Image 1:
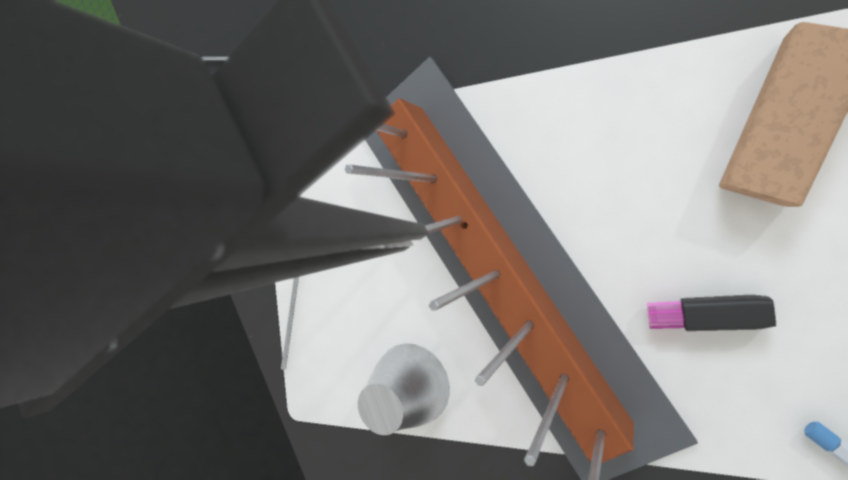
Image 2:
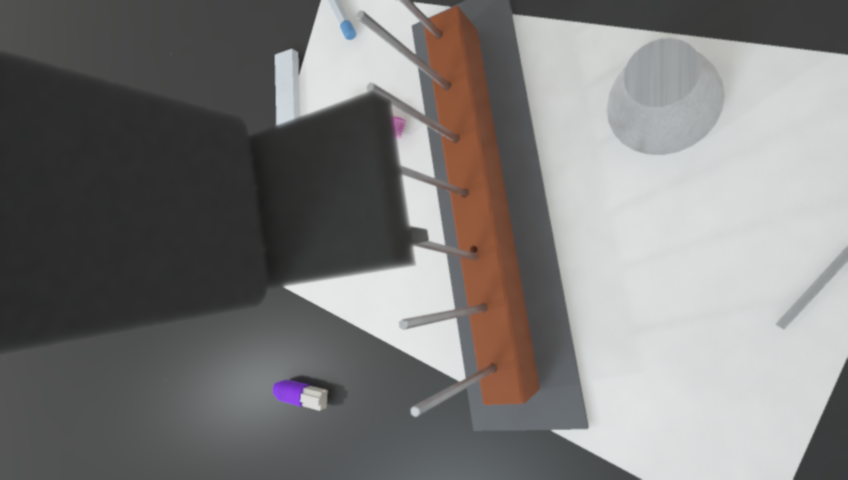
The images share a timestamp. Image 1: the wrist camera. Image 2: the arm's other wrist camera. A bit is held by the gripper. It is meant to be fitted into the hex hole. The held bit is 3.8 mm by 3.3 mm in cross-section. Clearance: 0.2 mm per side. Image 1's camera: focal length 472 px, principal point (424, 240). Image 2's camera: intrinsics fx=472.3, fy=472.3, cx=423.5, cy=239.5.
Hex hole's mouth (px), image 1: (464, 225)
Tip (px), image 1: (459, 219)
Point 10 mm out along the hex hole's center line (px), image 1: (457, 226)
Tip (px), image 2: (475, 257)
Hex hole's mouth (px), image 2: (473, 249)
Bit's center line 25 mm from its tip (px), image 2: (454, 251)
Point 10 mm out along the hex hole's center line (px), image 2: (466, 248)
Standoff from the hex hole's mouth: 0.3 mm
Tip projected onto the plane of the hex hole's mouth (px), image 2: (475, 257)
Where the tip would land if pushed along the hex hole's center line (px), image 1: (459, 219)
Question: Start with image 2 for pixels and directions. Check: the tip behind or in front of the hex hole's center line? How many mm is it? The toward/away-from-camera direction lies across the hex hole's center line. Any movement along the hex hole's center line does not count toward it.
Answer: In front, 1.2 mm
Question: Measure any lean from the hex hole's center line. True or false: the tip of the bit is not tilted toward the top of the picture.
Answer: True
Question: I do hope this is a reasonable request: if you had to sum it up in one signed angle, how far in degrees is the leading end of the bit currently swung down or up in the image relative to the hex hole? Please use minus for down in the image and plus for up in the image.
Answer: -4°
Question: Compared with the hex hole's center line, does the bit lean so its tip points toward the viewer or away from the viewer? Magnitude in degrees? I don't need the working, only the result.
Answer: Toward, 1 degree
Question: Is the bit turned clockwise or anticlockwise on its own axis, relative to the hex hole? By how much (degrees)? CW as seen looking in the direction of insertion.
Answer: Can't tell exactly from this view: probably between 12 degrees clockwise and 21 degrees anticlockwise. A closer look or another angle would help.
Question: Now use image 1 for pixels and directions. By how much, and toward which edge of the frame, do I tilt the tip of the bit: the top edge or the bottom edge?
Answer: 4° toward the bottom edge
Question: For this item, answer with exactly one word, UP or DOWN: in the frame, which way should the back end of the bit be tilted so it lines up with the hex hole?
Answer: UP
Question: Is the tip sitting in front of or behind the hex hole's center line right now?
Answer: Behind
